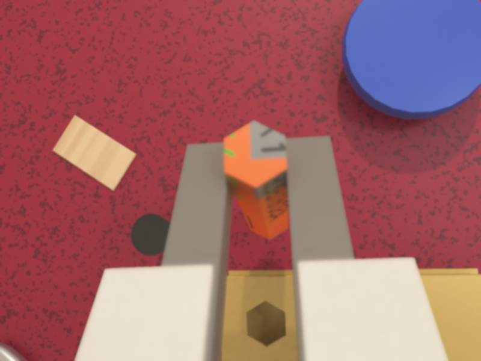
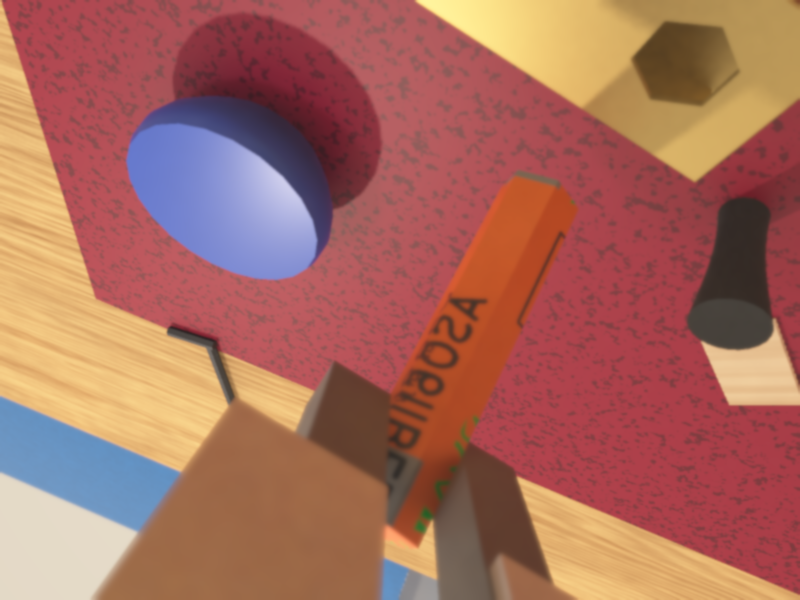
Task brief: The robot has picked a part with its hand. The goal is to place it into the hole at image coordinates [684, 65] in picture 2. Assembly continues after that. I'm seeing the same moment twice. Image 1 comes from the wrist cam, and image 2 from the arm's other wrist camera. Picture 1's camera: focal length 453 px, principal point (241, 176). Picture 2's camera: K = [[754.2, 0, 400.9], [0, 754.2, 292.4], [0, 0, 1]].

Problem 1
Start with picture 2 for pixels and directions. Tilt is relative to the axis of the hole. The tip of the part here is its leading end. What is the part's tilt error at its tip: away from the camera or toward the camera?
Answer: The tip is off by 10° toward the camera.
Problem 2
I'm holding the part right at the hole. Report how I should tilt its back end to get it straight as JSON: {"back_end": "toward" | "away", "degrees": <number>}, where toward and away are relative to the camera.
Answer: {"back_end": "toward", "degrees": 10}
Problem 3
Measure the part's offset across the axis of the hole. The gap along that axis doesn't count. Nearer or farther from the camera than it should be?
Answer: farther
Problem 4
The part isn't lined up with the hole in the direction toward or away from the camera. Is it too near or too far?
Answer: Too far
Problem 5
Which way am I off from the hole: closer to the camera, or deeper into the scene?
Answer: Deeper into the scene.
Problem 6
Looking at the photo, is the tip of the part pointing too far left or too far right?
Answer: It's pointing too far right.
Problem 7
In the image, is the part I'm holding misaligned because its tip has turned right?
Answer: Yes
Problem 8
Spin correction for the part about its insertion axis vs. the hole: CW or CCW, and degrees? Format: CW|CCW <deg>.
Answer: CW 2
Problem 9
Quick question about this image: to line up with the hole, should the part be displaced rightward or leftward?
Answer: It should be displaced rightward.
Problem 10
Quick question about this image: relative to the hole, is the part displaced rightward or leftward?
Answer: It's displaced leftward.
